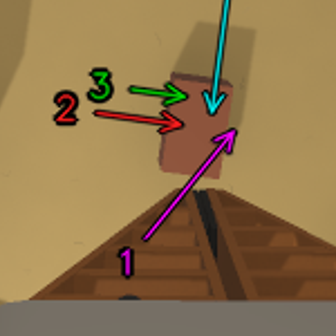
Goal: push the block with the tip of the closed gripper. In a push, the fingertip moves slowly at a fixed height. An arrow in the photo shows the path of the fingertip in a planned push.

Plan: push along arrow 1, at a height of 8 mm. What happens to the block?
It slides, and turns counterclockwise by about 30° (seen from above).
